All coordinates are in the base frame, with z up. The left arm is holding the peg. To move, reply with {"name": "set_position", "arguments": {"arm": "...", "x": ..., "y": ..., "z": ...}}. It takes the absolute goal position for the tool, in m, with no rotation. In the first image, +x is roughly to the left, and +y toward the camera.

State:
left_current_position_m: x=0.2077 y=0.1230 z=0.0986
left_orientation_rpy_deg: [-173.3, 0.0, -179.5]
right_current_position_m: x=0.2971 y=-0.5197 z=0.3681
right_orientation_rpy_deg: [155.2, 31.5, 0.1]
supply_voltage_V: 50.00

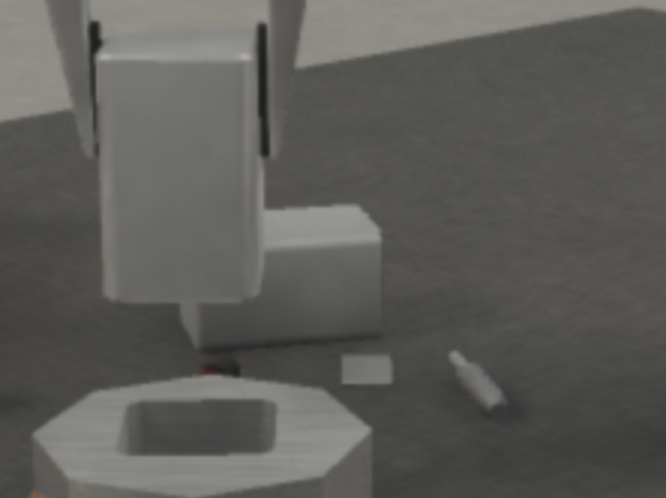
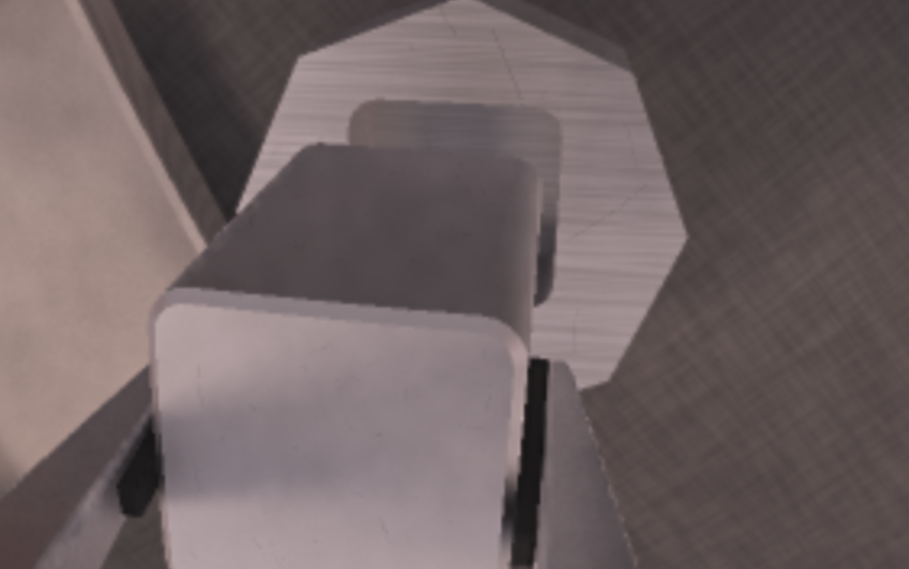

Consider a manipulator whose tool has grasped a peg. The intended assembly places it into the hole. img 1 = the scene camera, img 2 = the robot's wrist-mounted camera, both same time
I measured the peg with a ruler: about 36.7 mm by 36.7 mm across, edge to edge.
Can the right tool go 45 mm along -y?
{"name": "set_position", "arguments": {"arm": "right", "x": 0.2971, "y": -0.5647, "z": 0.3681}}
